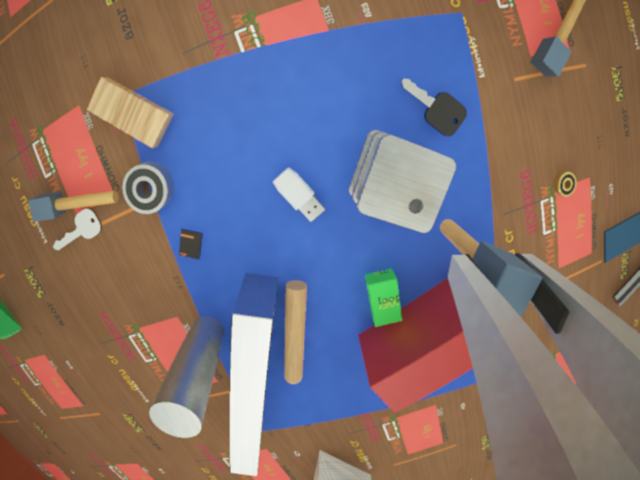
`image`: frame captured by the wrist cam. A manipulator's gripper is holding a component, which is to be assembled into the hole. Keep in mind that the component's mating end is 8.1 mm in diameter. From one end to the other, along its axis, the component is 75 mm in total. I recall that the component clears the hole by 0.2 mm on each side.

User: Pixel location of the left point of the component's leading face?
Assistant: [440, 226]
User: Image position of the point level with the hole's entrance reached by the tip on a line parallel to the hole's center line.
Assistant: [437, 217]
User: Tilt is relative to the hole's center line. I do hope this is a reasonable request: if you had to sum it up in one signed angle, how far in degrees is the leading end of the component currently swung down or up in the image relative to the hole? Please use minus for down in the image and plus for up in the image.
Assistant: -2°
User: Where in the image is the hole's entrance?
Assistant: [415, 206]
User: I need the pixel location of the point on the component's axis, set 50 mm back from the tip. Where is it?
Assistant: [486, 264]
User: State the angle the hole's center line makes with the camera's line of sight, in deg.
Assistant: 23 degrees
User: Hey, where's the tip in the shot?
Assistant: [447, 227]
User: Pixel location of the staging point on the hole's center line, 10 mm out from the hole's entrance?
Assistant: [421, 211]
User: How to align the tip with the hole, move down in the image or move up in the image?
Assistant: up
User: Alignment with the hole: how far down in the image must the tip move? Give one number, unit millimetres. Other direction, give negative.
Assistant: -6.3
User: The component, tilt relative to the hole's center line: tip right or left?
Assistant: right
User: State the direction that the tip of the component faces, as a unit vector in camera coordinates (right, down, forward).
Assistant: [0.02, -0.32, 0.95]
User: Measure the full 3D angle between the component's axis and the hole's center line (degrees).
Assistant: 4 degrees
